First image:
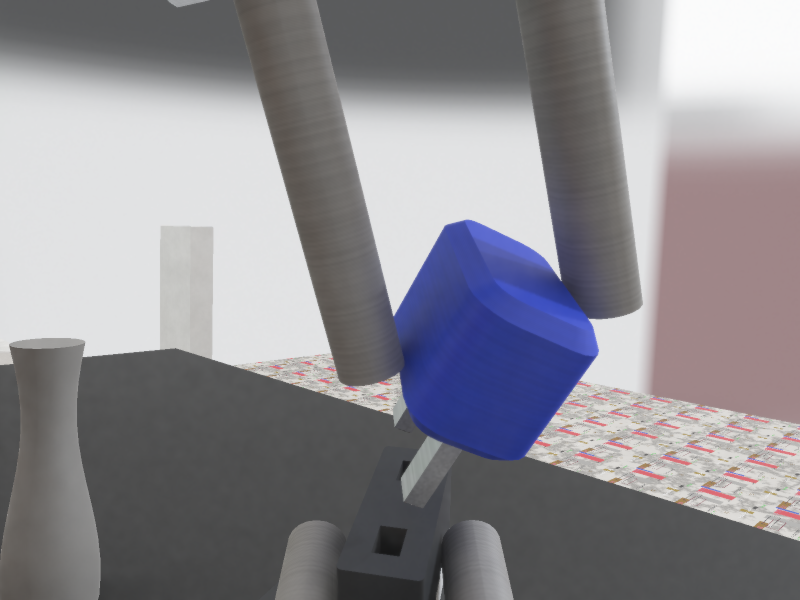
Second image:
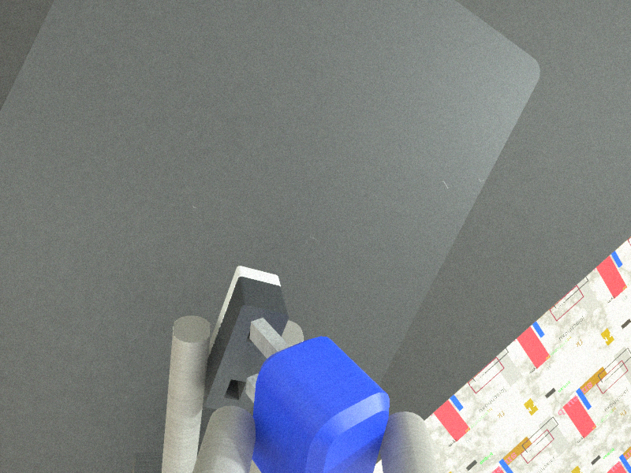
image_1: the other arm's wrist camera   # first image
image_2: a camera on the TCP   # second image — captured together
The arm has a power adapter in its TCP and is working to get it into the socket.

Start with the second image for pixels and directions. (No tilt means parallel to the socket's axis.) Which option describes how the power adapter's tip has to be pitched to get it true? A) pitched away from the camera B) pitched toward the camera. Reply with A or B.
A
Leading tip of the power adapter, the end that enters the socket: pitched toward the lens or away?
Toward the lens
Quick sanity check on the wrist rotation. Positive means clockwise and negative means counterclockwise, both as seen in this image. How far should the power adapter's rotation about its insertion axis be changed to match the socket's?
18°
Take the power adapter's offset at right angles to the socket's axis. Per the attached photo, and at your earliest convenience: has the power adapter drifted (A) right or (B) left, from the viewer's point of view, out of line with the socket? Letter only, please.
A
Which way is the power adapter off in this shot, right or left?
It's off to the right.
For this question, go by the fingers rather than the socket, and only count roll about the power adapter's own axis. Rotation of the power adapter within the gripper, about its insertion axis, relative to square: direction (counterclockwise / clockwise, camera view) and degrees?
clockwise, 7°
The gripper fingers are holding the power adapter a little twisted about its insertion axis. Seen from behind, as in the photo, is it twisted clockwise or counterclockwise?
Clockwise
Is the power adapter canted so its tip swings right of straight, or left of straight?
Left
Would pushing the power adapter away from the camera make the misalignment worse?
No
